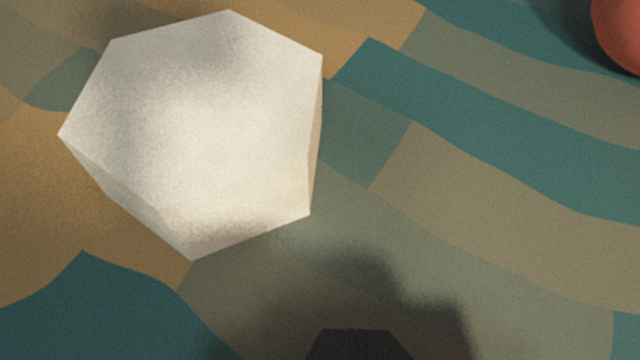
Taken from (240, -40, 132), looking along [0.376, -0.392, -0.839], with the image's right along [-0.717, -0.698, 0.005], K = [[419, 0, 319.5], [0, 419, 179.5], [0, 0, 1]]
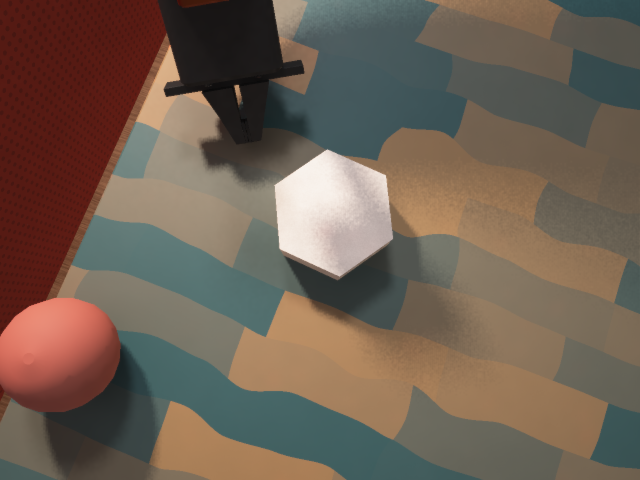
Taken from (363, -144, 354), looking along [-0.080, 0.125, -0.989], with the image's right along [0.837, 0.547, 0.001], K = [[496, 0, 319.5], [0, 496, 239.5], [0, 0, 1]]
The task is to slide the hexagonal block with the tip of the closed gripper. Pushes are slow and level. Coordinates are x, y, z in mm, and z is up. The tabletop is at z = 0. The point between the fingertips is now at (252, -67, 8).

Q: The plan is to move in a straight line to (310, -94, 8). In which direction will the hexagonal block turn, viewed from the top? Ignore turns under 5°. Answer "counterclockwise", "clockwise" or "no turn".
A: counterclockwise

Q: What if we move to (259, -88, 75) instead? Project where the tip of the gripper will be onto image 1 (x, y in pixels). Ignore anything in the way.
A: (429, 133)

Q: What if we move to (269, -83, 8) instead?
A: (346, 258)
